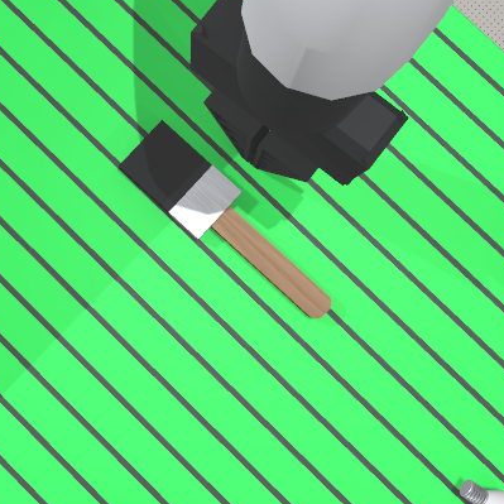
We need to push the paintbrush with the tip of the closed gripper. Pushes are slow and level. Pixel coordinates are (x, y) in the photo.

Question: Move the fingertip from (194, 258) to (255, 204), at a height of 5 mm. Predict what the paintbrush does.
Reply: It slides, and turns counterclockwise by about 35° (seen from above).
